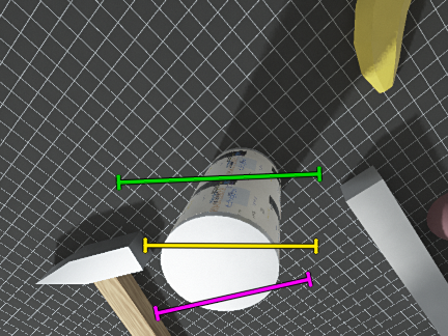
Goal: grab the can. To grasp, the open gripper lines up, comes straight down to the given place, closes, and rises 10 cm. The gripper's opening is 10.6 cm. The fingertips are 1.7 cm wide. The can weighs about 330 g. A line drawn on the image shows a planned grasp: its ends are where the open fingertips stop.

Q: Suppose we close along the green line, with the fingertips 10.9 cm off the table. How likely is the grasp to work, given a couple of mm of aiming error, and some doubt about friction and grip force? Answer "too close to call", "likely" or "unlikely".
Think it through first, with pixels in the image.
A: Open fingertips: (118, 182) and (319, 174)
Way in: clear.
Between the pads: nothing. They close 0.7 cm to the side of it.
Answer: unlikely
